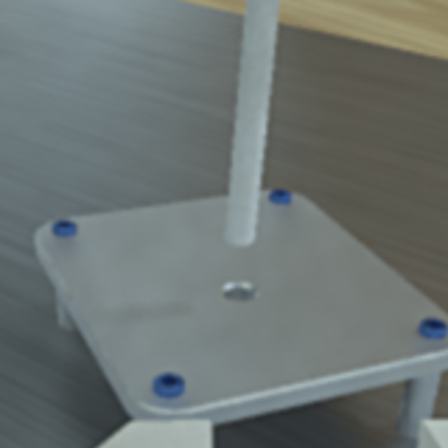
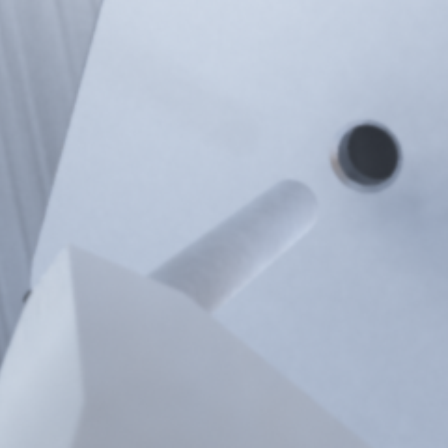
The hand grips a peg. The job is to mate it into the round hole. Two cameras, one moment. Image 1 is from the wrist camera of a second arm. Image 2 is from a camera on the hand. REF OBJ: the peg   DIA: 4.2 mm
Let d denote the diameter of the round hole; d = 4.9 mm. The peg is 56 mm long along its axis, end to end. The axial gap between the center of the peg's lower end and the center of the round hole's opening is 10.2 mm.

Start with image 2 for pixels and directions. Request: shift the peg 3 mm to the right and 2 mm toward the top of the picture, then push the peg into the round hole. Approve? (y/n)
No. Tilt the peg's rear end 4° to the left, pivoting on its tip. Then make that move, and guide it straight in.
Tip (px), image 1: (239, 241)
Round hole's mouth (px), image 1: (239, 291)
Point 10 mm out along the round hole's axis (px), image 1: (243, 232)
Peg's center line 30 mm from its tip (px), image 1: (261, 18)
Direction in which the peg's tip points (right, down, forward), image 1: [-0.08, 0.81, 0.57]
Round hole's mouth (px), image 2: (365, 156)
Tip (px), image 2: (291, 206)
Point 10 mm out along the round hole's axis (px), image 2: (326, 181)
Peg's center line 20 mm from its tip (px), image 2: (210, 270)
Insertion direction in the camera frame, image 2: [0.43, -0.14, 0.89]
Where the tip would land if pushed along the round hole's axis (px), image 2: (333, 180)
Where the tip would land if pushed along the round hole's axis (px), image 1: (236, 302)
